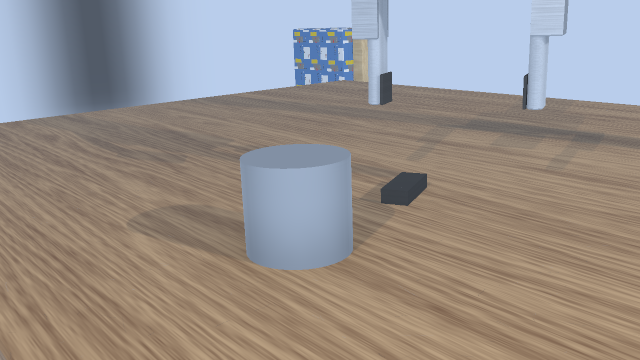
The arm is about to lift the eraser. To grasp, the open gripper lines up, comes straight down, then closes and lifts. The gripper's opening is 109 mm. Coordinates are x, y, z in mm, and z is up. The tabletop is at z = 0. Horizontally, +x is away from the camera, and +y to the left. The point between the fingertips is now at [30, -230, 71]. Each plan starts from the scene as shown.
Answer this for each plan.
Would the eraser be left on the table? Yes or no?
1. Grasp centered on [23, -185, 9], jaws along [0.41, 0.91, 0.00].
No
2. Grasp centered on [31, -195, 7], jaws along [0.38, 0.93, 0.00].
No
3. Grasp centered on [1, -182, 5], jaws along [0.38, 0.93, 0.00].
No
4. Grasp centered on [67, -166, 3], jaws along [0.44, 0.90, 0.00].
Yes
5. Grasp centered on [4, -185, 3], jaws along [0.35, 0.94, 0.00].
No
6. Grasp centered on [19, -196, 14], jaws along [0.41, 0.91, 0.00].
Yes
